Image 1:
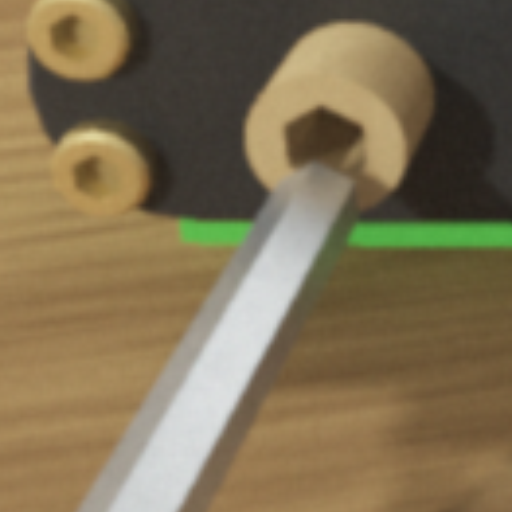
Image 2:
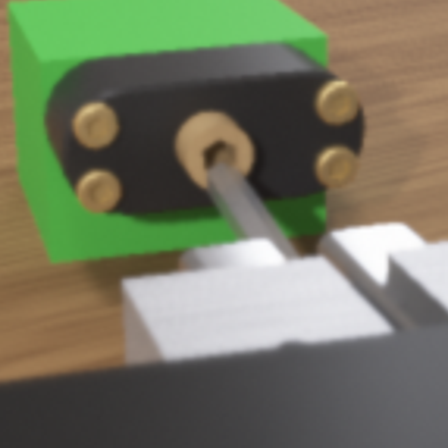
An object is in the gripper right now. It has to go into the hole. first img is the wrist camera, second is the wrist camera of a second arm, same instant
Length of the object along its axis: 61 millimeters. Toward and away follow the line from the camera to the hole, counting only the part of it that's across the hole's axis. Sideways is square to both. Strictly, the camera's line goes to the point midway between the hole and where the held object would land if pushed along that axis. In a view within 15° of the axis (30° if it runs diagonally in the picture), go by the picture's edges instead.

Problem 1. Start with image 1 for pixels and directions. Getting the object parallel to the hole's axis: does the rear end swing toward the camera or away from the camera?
Toward
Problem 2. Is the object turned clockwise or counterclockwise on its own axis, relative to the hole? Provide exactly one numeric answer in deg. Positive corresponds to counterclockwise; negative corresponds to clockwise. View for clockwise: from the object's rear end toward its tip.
0.0
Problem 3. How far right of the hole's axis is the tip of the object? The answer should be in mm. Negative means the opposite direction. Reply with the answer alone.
1.4
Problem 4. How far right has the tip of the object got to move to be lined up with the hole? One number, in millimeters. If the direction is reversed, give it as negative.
-1.4
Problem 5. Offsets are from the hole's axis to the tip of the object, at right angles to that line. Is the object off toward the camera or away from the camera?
away from the camera
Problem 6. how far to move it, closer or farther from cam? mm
closer, 2.6 mm
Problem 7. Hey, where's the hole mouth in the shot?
[325, 145]
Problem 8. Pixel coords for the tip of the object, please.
[321, 196]
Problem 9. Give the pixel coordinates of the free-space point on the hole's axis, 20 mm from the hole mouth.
[207, 342]
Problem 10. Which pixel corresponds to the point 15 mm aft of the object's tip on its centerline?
[233, 352]
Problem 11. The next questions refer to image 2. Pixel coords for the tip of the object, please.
[221, 178]
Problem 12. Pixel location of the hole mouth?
[219, 157]
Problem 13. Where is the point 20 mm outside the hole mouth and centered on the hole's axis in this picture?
[256, 202]
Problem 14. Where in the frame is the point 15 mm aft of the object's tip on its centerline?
[246, 216]
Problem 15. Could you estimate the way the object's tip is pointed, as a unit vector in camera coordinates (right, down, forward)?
[-0.15, -0.35, 0.92]
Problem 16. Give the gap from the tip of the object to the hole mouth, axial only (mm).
1.3 mm
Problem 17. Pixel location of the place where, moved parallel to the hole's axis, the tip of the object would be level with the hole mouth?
[219, 175]
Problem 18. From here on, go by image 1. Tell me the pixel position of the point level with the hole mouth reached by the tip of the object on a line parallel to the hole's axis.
[328, 184]
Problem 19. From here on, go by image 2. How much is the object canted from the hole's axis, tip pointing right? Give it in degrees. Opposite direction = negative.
0.9
